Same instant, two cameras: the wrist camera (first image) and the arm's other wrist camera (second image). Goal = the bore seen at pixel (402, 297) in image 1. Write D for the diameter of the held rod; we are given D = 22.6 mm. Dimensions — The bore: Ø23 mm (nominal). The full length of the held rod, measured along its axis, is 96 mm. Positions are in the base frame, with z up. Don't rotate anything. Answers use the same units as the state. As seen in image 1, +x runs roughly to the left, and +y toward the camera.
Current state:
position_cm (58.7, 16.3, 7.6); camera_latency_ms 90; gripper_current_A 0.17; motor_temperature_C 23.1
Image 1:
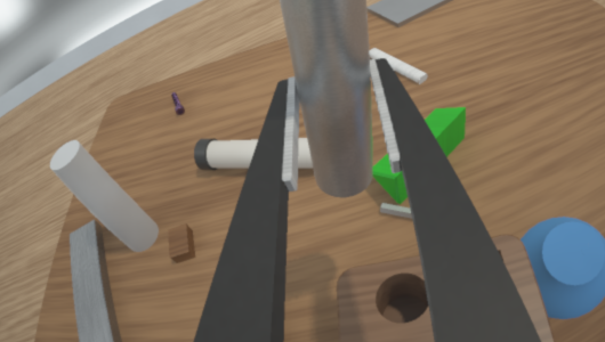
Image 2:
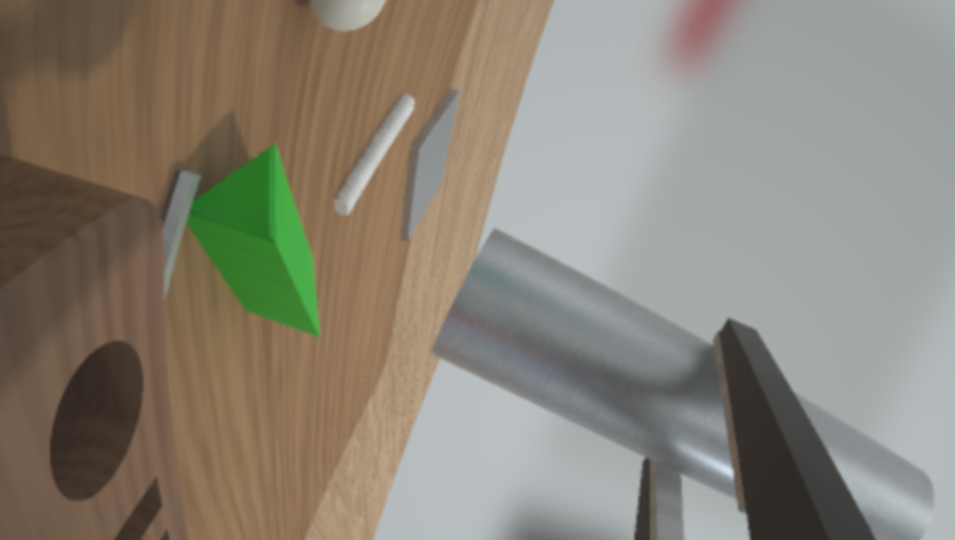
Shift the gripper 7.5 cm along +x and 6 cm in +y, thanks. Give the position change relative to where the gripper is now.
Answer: (7.5, 6.0, 0.0)
